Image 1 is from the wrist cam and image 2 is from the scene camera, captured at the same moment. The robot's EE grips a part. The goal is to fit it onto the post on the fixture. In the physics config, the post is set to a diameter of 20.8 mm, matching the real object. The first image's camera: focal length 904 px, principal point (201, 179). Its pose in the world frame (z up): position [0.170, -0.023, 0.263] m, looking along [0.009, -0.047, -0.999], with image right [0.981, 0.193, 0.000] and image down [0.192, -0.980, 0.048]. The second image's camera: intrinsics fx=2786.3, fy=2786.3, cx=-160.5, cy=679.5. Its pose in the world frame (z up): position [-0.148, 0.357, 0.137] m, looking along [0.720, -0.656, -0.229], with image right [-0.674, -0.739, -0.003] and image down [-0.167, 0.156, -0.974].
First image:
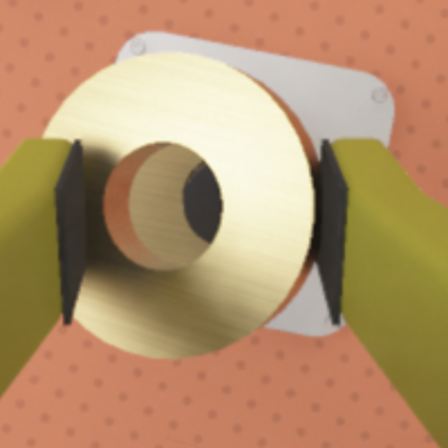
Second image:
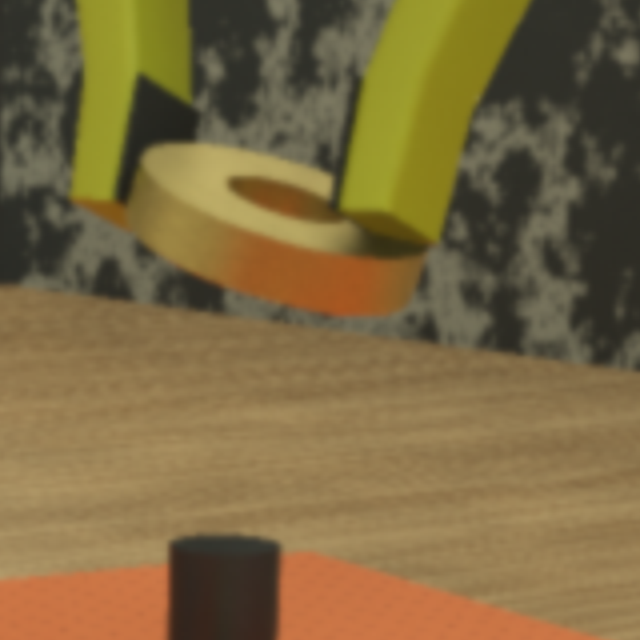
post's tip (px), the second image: (225, 544)
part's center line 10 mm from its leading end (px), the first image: (163, 205)
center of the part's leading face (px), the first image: (184, 204)

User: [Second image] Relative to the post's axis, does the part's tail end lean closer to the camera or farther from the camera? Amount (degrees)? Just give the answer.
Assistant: closer, 12 degrees

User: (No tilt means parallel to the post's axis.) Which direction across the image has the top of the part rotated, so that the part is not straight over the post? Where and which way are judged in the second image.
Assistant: Right
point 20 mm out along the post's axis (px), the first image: (228, 210)

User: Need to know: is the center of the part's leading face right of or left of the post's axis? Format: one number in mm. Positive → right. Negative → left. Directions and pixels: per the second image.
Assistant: 6.0

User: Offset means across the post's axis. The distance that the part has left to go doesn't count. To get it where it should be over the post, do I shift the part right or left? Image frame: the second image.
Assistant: left
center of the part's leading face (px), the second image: (267, 256)

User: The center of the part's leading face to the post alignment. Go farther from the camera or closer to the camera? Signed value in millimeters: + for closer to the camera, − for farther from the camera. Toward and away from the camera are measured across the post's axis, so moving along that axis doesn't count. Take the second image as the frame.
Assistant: -7.8
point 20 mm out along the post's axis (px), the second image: (228, 436)
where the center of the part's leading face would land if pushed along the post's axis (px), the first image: (188, 187)
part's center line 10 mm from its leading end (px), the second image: (285, 203)
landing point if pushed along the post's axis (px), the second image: (258, 552)
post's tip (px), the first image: (225, 204)
